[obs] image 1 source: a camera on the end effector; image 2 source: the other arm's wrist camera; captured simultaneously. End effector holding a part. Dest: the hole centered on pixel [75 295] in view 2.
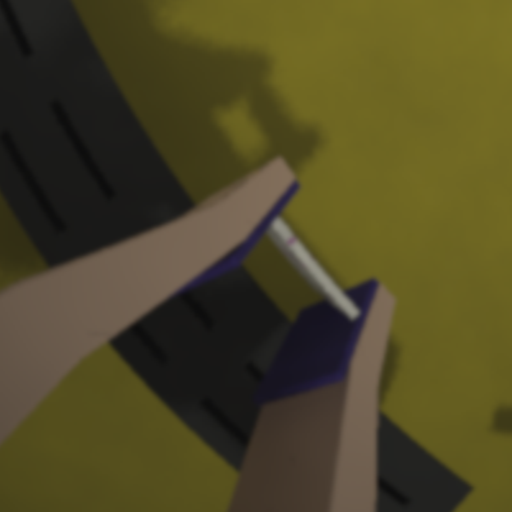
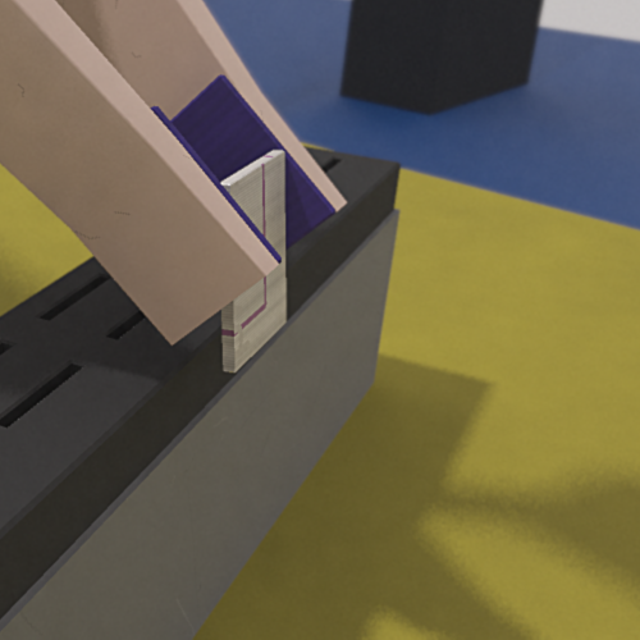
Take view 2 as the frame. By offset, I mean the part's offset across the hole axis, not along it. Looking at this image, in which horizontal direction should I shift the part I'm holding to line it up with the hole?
To the left.
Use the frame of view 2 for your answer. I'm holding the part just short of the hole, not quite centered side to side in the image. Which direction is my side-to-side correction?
Leftward.
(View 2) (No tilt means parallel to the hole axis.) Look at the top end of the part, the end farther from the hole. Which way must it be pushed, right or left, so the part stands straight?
Right
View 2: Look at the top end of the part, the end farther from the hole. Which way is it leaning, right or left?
Left
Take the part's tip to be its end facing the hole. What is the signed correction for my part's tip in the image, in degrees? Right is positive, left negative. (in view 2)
-6°
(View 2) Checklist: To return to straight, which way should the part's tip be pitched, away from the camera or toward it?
The tip should be pitched 4° away from the camera.
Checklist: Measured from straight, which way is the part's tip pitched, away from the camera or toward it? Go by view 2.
The tip is pitched 4° toward the camera.
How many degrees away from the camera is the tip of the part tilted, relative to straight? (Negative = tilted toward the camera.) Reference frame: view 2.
-4°
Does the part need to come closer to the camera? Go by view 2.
No.
